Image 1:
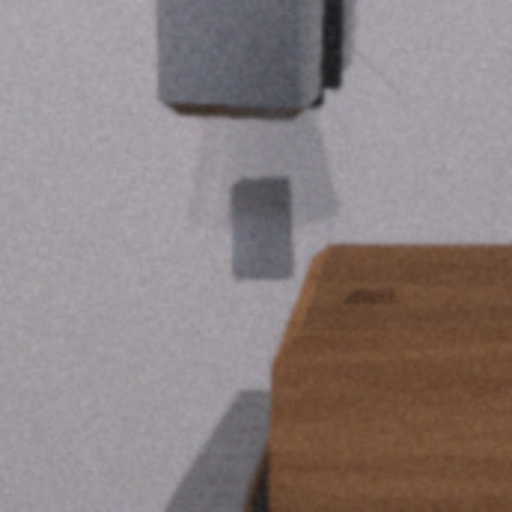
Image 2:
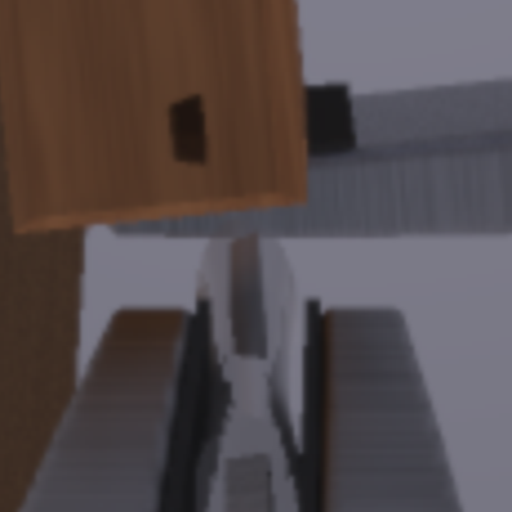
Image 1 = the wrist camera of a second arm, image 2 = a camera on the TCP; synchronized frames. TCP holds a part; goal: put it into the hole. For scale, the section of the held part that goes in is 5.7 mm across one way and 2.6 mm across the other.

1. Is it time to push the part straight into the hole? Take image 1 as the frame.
Not yet. Move the part 10.6 mm right and 2.9 mm farther from the camera. Then guide it straight in.
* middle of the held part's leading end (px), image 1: x=265, y=274
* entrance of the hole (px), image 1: x=374, y=296
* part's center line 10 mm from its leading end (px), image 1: x=262, y=170
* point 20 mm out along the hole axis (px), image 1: x=374, y=95
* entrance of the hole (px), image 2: x=187, y=131
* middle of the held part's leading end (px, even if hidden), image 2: x=246, y=264
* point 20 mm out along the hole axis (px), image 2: x=172, y=250
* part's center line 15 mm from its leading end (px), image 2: x=249, y=373
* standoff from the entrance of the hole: 4.0 mm
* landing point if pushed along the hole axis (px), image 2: x=247, y=240
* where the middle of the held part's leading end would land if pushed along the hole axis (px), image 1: x=265, y=316
